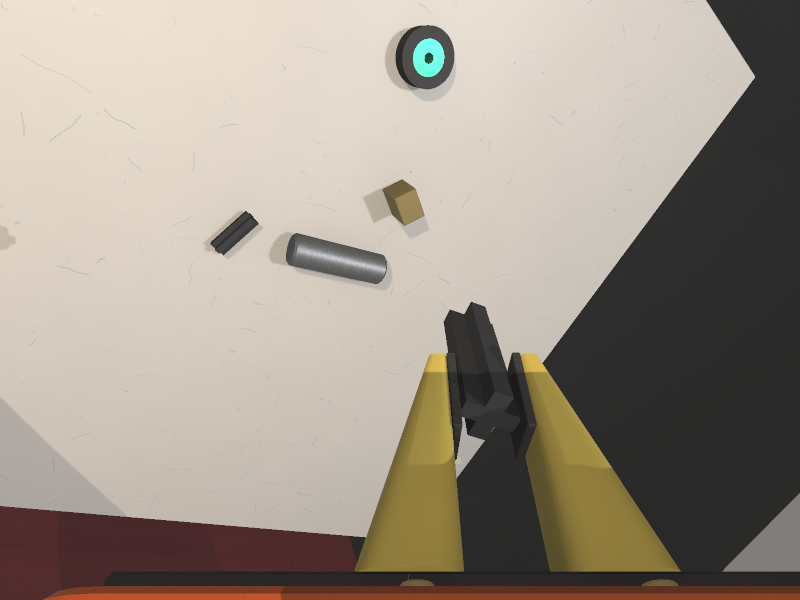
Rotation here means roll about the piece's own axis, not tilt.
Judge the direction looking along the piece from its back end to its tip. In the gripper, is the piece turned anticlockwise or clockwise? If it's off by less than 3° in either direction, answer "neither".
clockwise
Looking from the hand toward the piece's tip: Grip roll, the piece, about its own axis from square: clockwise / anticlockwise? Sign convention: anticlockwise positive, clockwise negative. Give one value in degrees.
-21
